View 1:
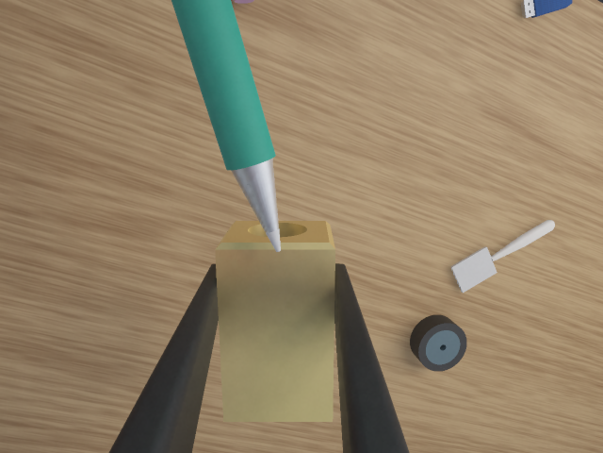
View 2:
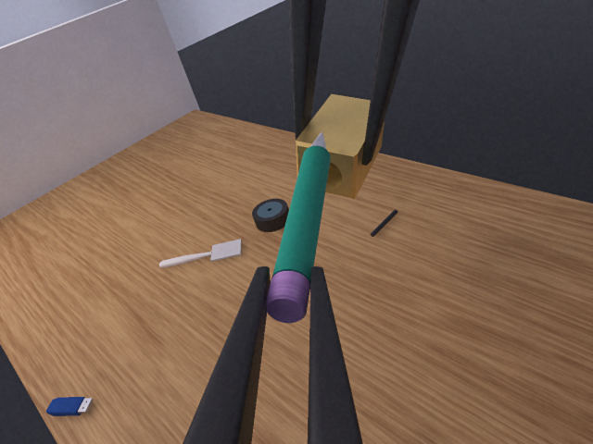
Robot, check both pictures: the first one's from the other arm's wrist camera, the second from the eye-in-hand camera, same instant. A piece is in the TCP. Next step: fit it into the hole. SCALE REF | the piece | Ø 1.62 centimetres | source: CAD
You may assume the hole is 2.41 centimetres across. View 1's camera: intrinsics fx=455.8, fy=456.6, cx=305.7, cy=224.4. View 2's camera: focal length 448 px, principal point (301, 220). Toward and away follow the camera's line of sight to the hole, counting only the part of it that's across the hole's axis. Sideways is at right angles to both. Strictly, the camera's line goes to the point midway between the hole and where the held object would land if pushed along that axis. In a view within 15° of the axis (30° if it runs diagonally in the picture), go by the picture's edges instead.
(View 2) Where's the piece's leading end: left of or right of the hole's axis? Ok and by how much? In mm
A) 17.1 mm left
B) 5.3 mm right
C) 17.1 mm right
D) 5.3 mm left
A

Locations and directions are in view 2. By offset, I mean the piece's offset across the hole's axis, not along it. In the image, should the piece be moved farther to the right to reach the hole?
Yes

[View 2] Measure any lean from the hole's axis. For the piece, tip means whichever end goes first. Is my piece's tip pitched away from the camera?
Yes.

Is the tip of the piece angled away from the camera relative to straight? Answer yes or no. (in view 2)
yes

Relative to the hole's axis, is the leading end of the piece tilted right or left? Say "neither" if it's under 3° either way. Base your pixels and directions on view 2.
Left

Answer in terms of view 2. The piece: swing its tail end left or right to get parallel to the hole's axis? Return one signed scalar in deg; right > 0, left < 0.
-11

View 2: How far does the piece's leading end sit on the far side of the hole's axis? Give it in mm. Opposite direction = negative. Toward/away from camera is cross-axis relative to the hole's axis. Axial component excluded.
-28.2

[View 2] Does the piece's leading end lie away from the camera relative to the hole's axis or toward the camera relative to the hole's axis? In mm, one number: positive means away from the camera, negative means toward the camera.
-28.2
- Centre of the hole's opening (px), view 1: (277, 229)
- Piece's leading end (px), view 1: (278, 250)
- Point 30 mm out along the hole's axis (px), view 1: (276, 154)
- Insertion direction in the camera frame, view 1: [0.00, 0.97, 0.24]
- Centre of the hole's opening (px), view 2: (325, 175)
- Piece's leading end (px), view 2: (321, 133)
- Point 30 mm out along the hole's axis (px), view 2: (309, 201)
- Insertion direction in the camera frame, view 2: [0.38, -0.63, 0.68]
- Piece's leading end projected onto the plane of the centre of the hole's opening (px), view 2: (322, 132)
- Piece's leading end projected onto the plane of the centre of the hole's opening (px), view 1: (278, 253)

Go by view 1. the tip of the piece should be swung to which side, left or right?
left

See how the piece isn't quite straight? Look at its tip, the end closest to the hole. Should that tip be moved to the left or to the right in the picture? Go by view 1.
Left
